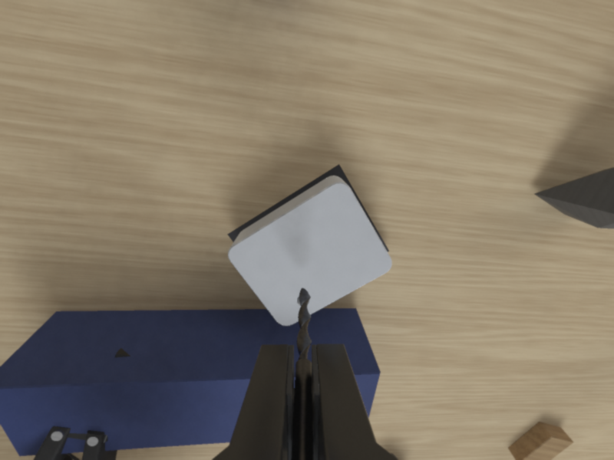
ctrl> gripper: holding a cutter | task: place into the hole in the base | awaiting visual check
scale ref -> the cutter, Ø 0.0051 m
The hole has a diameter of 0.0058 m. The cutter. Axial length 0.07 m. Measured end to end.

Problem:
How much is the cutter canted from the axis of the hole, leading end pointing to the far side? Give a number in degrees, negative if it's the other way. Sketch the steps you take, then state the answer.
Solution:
If it were straight, the cutter would be seen about 30° from end-on
It's seen about 35° from end-on
Its back end leans 35 - 30 = 5° to the far side, so its leading end points to the near side
Final answer: -5
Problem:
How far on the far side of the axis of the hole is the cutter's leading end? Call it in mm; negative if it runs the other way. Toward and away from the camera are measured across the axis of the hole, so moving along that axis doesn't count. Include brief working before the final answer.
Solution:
Leading end at (304, 291), hole at (302, 300)
Gap along the axis ≈ 9.6 mm
Pushed straight in, it lands at (304, 281)
Its miss has a component of 18.9 px to the near side
Scale that way ≈ 1.88 px/mm
Offset = 18.9 / 1.88 = 10.1 mm
Final answer: -10.1
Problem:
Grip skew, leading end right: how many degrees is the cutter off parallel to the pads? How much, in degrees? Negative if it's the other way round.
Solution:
1
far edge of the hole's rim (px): (303, 305)
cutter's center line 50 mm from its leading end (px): (303, 398)
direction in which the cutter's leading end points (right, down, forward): [0.00, -0.38, 0.92]
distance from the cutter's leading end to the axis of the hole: 10.1 mm
